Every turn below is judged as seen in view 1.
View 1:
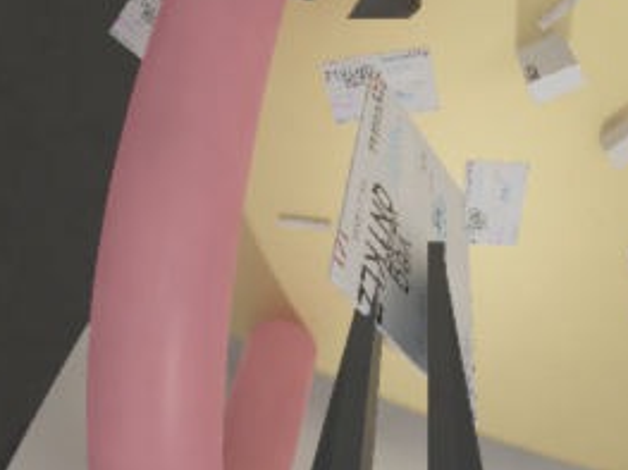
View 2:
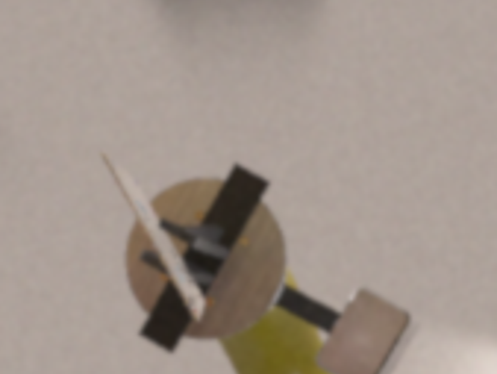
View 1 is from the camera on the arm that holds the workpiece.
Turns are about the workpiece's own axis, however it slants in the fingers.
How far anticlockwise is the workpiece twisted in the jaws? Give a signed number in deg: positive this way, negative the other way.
31

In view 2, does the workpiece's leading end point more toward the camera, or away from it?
toward
